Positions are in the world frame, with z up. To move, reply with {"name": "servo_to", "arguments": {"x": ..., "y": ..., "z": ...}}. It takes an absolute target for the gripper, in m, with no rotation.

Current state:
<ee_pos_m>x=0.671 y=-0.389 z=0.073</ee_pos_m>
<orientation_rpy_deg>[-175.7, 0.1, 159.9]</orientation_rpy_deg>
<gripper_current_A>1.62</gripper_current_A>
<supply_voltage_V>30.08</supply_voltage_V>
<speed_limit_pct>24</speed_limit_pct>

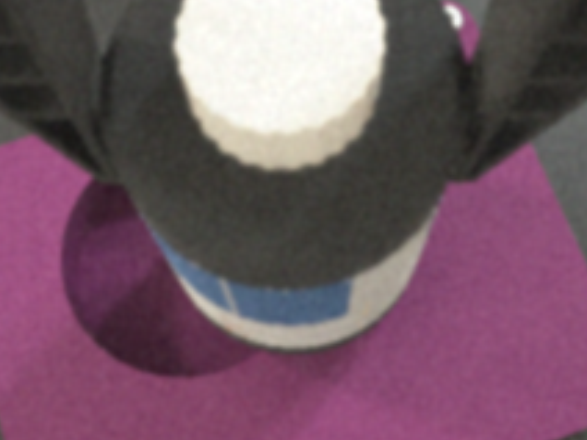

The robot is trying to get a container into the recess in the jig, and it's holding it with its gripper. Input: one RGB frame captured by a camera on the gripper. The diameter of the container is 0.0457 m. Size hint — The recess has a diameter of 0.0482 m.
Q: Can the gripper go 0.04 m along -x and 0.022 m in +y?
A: {"name": "servo_to", "arguments": {"x": 0.631, "y": -0.367, "z": 0.073}}
